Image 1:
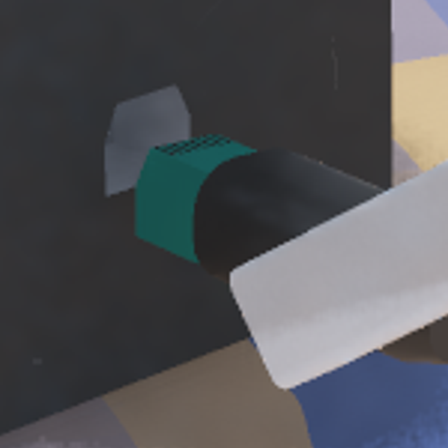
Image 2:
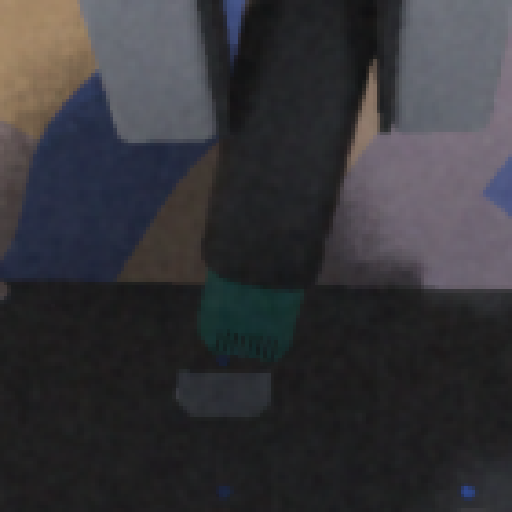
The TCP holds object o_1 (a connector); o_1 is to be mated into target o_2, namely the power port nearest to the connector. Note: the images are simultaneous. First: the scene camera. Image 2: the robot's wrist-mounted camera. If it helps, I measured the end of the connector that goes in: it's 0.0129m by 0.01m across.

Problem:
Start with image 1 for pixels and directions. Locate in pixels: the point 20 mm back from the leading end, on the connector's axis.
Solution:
[289, 229]

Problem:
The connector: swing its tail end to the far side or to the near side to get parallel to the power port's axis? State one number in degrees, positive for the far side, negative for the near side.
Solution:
8

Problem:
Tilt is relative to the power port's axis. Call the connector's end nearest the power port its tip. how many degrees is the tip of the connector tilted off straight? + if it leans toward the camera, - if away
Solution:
-8°

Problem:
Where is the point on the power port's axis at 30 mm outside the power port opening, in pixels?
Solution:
[339, 197]

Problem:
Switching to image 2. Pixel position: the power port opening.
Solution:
[223, 394]

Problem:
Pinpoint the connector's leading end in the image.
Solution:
[244, 337]

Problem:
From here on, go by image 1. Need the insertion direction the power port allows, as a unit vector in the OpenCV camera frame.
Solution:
[-0.76, -0.18, 0.62]

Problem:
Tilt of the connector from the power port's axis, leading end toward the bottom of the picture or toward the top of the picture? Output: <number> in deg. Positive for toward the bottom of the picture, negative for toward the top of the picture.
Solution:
-4

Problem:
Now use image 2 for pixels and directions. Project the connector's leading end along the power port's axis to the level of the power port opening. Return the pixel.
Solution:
[243, 383]

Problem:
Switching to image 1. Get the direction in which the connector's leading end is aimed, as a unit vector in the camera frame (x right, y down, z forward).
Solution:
[-0.65, -0.21, 0.73]

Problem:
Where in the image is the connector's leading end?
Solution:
[181, 182]

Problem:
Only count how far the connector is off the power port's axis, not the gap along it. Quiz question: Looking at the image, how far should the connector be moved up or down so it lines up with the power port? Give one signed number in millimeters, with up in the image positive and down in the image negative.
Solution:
+4 mm

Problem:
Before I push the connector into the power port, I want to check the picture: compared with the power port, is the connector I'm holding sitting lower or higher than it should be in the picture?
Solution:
lower

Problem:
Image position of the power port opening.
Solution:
[147, 137]

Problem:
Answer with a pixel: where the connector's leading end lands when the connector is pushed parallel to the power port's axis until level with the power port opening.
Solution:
[130, 166]

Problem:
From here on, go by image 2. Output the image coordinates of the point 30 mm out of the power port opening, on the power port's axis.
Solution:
[226, 209]

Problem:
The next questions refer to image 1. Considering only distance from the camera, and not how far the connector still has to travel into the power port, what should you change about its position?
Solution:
Move it farther from the camera
